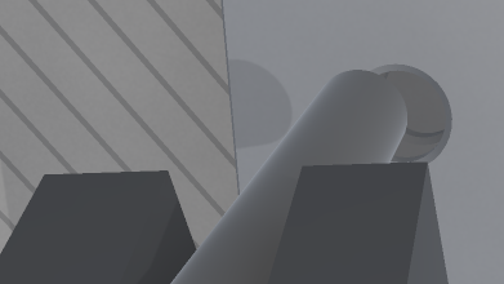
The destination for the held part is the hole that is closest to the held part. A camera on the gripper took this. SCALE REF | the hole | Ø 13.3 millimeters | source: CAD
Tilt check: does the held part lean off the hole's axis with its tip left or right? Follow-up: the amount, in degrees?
0 deg
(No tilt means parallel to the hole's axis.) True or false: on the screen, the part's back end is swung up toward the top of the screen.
False
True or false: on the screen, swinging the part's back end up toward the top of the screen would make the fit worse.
False
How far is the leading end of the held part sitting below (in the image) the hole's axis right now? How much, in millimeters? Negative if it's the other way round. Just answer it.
-2.9
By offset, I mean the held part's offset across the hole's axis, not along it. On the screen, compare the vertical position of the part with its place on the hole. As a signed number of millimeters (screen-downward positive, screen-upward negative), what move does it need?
+2.9 mm
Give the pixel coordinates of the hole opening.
(398, 118)
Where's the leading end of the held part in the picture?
(361, 114)
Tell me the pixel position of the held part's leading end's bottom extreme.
(365, 158)
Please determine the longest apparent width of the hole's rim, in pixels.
95
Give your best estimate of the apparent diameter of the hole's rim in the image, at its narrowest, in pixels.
89
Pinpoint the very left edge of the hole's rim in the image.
(352, 118)
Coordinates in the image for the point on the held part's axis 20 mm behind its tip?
(329, 167)
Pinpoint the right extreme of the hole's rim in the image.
(444, 118)
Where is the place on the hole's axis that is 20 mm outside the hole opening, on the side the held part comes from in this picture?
(370, 145)
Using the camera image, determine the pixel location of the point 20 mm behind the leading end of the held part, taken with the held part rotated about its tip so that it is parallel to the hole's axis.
(326, 143)
